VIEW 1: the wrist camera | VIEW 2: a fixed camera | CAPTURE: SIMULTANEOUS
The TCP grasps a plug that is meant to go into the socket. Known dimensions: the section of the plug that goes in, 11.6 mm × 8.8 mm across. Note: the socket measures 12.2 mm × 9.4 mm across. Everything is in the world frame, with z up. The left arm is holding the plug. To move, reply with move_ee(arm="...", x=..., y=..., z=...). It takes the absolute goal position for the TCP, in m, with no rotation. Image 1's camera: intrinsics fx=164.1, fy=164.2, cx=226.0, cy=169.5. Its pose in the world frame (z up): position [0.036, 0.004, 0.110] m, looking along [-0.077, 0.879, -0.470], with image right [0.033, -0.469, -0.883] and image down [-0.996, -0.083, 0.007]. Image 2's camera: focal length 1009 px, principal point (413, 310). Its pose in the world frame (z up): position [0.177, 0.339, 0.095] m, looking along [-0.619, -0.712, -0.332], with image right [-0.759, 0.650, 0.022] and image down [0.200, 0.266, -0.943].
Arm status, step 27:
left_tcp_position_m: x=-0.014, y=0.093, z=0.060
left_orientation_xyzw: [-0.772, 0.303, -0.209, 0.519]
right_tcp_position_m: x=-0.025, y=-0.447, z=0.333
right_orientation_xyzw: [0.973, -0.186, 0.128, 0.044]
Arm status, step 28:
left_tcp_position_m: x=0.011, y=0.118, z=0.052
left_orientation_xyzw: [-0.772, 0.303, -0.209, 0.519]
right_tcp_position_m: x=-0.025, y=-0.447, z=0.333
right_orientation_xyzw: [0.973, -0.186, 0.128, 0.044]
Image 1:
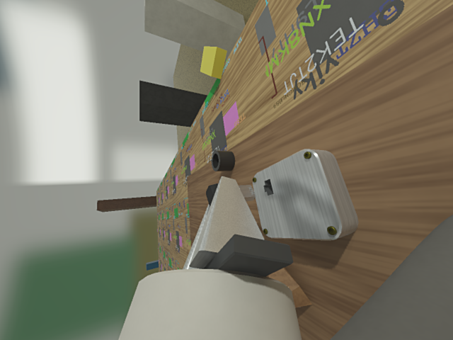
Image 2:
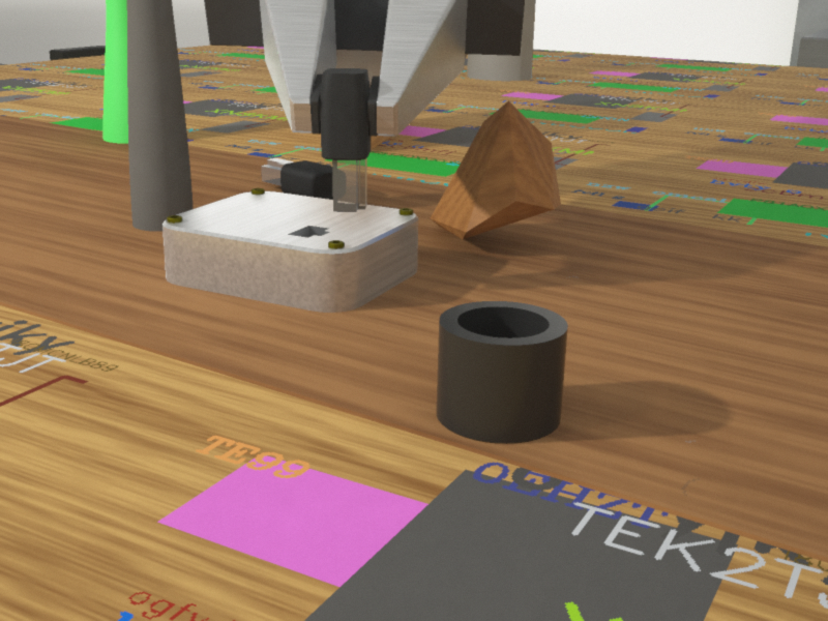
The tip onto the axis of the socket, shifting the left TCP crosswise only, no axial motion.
move_ee(arm="left", x=0.017, y=0.107, z=0.052)
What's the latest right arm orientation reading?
[0.973, -0.186, 0.128, 0.044]
